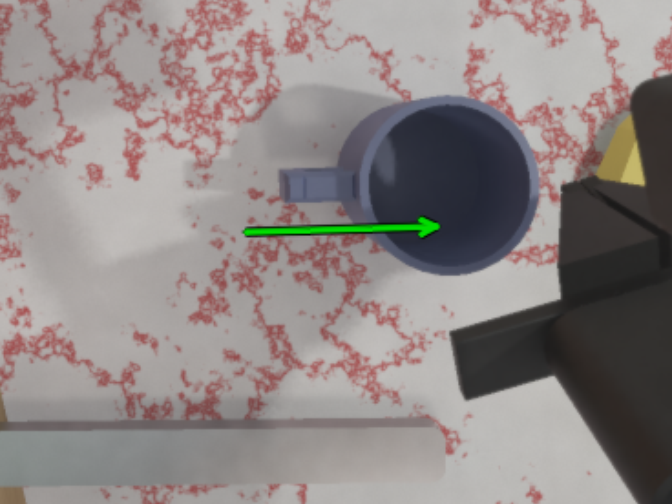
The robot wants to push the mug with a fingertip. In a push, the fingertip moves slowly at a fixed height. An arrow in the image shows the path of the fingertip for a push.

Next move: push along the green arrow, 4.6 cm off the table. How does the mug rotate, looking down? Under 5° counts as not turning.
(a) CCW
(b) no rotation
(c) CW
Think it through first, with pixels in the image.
The push goes from (246, 232) to (435, 226).
In the image, it goes mostly right.
The center of mass is at (410, 180). Projected to the push's height, it's at (415, 181).
The push's line passes below the center of mass.
Pushing right, below the center of mass, turns it counterclockwise.
Answer: a
